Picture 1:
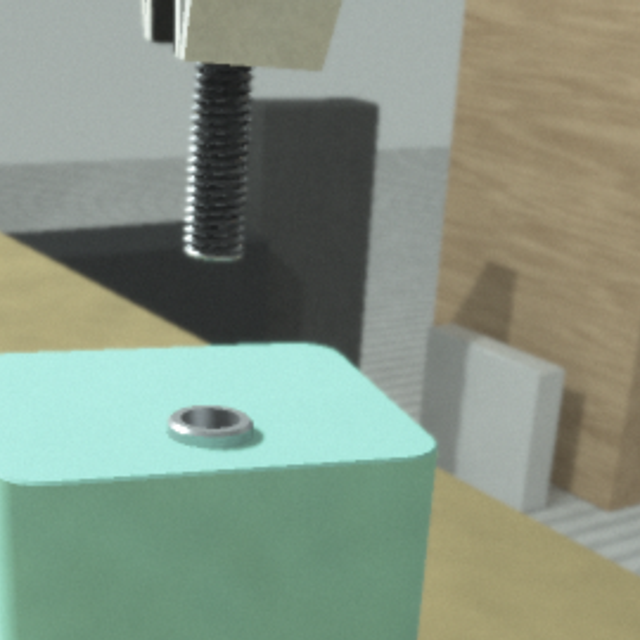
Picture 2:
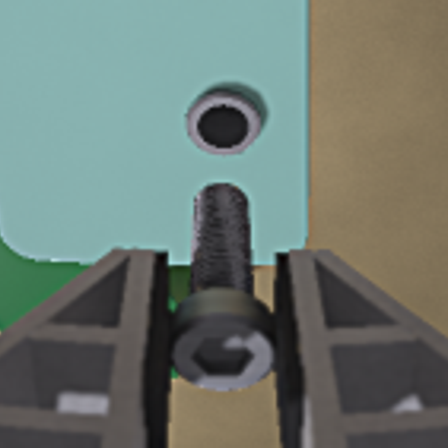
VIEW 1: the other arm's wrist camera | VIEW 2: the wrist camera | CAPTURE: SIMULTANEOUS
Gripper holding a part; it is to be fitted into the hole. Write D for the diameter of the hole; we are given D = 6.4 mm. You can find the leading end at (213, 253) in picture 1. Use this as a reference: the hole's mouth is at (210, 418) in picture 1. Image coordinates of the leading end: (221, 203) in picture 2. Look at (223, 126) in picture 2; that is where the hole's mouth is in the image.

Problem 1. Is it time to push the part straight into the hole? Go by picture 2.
Yes. It's lined up and straight, so push it straight in.
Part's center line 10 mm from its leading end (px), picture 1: (219, 150)
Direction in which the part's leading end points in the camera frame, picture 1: [-0.11, 0.89, 0.44]
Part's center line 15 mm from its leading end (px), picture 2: (221, 284)
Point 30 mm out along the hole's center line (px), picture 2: (220, 272)
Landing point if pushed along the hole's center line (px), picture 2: (222, 127)
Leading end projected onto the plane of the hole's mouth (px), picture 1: (210, 418)
